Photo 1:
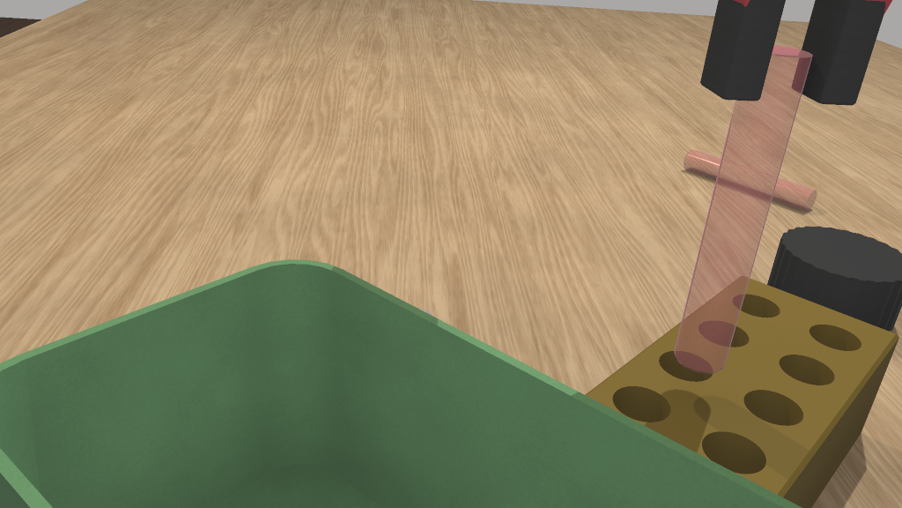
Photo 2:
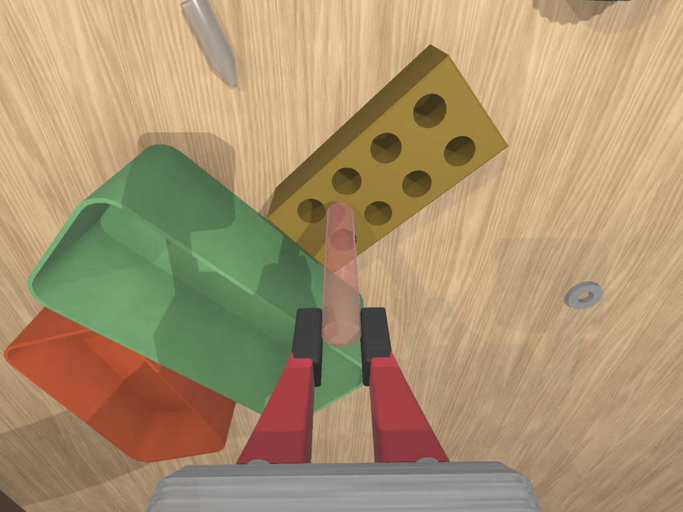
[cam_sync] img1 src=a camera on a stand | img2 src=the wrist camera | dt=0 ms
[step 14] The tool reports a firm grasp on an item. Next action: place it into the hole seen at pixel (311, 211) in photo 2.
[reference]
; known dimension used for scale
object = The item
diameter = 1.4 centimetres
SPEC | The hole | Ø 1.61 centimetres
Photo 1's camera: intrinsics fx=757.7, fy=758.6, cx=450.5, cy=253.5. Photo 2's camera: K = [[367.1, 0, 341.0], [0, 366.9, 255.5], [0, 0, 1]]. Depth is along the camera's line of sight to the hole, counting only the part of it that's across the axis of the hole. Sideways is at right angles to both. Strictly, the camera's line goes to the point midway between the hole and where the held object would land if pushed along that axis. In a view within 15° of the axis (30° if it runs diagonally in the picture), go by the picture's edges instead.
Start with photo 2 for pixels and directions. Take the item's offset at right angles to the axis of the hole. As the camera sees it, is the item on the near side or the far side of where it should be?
the near side
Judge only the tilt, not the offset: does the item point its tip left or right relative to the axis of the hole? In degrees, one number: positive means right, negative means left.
0
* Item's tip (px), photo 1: (698, 360)
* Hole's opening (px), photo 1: (641, 403)
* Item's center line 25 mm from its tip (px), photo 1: (719, 282)
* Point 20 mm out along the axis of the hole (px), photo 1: (655, 343)
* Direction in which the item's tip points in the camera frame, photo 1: [-0.07, 0.89, 0.45]
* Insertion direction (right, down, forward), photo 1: [-0.07, 0.89, 0.45]
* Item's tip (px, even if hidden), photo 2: (340, 212)
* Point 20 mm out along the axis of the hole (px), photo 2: (309, 229)
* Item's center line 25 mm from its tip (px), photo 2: (340, 238)
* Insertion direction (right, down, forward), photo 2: [-0.01, -0.59, 0.81]
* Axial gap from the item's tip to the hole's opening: 11.0 mm
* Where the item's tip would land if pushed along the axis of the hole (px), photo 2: (340, 203)
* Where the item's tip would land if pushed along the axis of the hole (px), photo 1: (690, 392)
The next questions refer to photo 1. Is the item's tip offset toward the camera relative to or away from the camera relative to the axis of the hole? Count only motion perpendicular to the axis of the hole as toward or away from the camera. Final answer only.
Away
